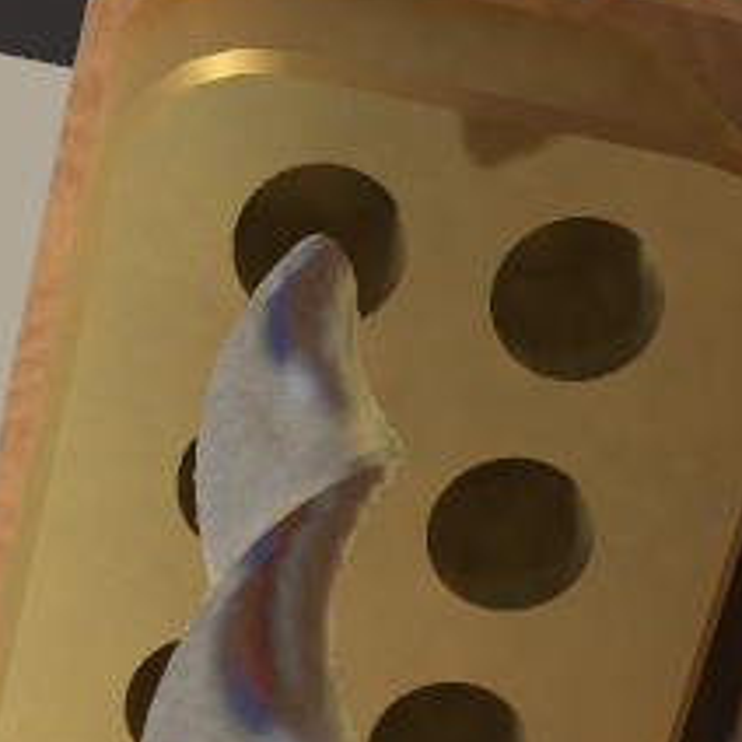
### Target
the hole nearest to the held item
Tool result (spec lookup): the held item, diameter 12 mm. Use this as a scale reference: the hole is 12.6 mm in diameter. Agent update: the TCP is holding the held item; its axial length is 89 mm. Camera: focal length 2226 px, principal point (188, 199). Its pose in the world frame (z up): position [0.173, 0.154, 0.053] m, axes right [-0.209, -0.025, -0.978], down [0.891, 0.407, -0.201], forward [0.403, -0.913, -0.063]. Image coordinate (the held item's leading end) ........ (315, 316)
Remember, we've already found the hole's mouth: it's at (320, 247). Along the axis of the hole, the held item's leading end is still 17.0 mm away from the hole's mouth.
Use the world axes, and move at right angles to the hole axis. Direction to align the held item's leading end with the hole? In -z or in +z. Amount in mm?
1.5 mm -z
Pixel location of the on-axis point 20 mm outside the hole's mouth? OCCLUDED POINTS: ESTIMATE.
(338, 349)
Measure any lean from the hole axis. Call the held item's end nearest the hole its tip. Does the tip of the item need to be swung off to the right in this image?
No.
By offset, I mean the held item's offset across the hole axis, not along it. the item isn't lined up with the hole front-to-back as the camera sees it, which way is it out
forward, toward the camera
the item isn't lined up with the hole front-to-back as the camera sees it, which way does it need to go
back, away from the camera
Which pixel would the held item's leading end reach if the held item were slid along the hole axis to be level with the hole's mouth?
(302, 232)
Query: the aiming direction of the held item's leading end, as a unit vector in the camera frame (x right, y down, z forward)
[0.11, -0.45, 0.89]
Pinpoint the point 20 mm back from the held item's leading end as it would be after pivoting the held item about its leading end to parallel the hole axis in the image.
(335, 443)
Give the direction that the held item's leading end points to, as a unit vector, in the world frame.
[-0.07, -1.00, -0.07]
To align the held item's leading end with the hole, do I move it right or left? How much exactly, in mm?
1.1 mm right
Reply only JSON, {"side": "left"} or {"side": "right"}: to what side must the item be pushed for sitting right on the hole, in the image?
{"side": "right"}
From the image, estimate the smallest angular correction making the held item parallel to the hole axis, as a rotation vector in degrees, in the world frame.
[-4, 0, 11]
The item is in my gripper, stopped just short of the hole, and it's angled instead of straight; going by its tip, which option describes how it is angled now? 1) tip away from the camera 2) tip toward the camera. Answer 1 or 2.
2
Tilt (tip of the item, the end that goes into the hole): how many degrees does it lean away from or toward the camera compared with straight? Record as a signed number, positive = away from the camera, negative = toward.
-8.5°
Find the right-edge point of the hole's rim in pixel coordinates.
(407, 233)
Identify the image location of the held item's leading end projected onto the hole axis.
(335, 332)
